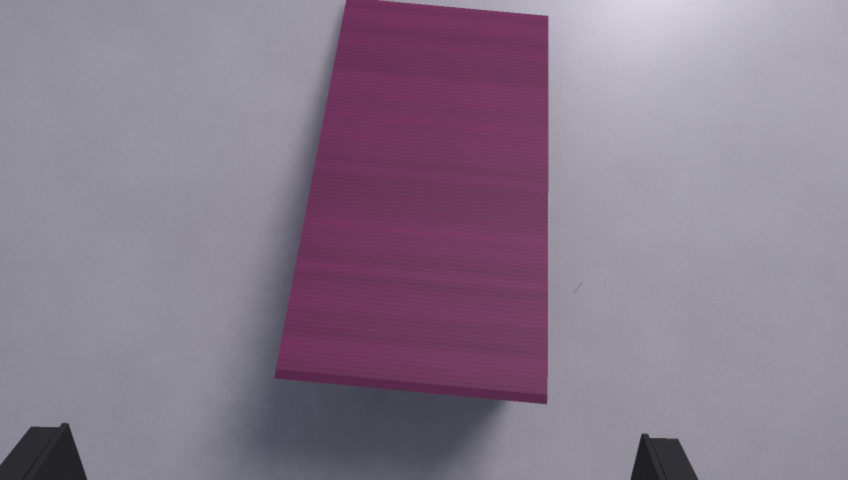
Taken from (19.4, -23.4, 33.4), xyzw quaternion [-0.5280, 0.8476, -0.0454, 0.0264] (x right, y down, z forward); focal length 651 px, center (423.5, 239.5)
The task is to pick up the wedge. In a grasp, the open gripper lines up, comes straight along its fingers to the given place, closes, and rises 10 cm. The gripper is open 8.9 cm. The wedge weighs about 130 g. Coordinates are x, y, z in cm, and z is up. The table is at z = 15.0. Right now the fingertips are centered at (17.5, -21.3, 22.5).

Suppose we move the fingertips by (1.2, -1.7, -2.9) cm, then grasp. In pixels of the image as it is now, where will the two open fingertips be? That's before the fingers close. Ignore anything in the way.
(208, 337) and (631, 344)

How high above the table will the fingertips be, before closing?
4.6 cm

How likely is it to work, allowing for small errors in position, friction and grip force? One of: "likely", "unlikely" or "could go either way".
could go either way

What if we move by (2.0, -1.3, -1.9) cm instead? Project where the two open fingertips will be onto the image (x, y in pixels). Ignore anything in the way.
(152, 312) and (609, 320)

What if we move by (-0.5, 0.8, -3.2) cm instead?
(136, 463) and (560, 471)
